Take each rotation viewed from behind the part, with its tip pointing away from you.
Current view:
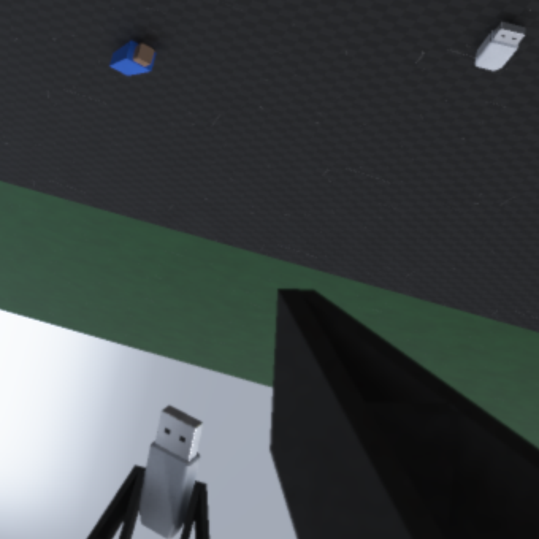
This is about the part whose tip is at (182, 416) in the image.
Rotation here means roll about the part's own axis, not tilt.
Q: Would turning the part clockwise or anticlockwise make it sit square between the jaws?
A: clockwise
